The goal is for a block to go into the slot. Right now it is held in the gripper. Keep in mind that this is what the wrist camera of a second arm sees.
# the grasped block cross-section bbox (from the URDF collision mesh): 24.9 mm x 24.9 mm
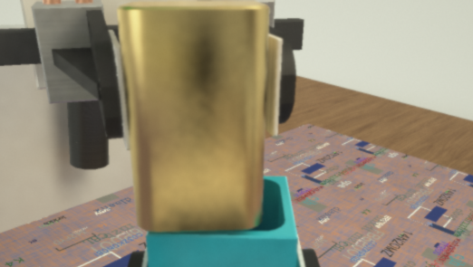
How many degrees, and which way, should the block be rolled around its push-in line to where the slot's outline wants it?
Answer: 5° clockwise.
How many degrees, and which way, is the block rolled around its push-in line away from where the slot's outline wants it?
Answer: 5° counterclockwise.
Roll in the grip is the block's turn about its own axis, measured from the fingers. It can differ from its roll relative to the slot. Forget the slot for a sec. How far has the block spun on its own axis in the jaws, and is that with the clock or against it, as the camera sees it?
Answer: 12 degrees with the clock
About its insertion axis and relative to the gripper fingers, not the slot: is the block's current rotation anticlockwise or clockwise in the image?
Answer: clockwise
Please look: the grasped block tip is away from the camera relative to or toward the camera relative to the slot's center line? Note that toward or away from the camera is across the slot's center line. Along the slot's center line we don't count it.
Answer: toward
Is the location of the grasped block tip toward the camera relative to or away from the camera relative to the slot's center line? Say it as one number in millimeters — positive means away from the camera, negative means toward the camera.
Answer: -2.9
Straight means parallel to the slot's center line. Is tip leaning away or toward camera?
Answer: toward
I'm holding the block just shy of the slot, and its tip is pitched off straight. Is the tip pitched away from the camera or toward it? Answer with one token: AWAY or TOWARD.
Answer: TOWARD
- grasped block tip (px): [199, 205]
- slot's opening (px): [224, 201]
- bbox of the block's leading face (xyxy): [136, 182, 262, 233]
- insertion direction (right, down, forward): [0.01, 0.88, 0.48]
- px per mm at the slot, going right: 4.5
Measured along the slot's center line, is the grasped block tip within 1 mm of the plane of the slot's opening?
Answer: yes
